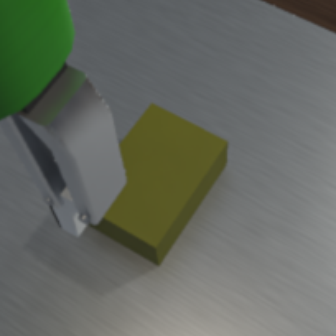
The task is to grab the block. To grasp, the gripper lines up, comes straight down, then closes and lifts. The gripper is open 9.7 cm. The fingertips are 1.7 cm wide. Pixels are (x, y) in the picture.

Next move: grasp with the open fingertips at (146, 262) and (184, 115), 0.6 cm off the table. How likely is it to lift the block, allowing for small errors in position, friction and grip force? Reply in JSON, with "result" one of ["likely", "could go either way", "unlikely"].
{"result": "could go either way"}
